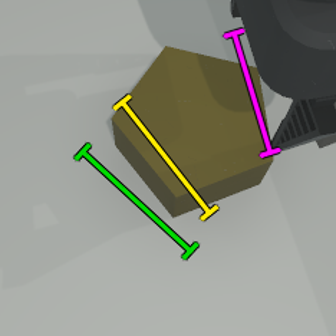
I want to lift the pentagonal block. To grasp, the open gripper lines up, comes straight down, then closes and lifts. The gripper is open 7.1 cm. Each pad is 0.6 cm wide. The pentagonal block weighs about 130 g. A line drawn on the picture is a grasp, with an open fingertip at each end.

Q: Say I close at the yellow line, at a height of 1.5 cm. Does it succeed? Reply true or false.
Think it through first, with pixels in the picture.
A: Open fingertips: [122, 102] and [209, 212]
Way in: clear.
The fingers overlap it by 2.2 cm from their tips.
Width at the pads: 5.7 cm
Once gripped, the pads press on it about 20° from head-on.
Weight: about 130 g
Center of mass: [194, 129], 2.0 cm horizontally from the middle of where it's gripped
The pads can hold that.
Answer: true
